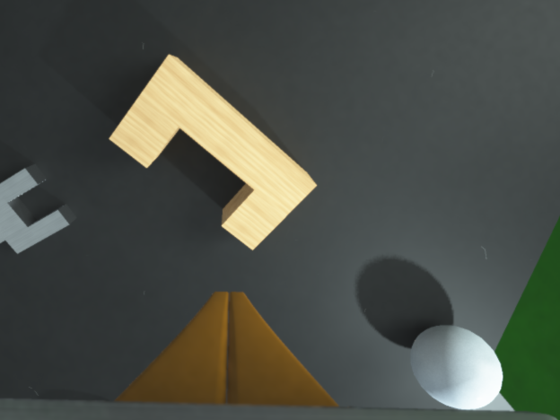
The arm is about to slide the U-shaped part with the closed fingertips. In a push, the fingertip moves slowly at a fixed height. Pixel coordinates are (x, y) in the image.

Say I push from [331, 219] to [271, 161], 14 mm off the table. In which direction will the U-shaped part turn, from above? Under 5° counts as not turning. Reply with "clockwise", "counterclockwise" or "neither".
counterclockwise
